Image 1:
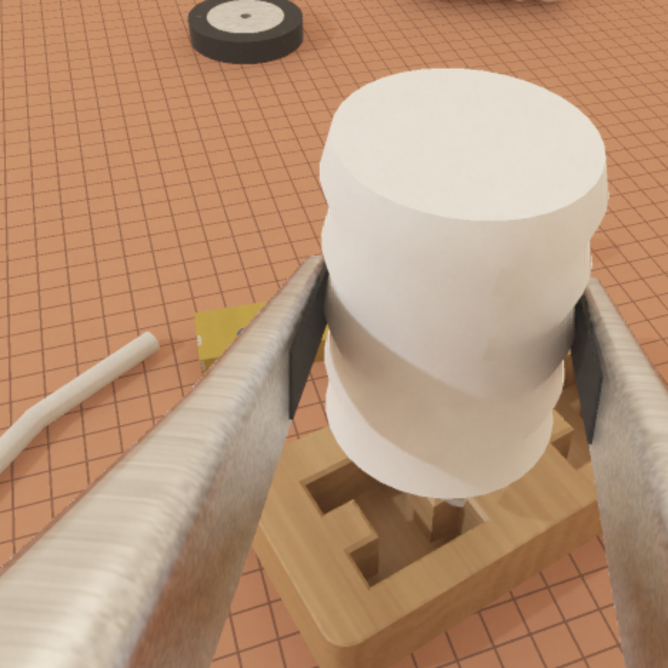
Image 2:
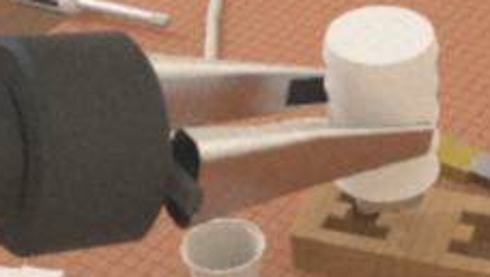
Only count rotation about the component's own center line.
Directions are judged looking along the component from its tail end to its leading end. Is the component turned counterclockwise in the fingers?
no
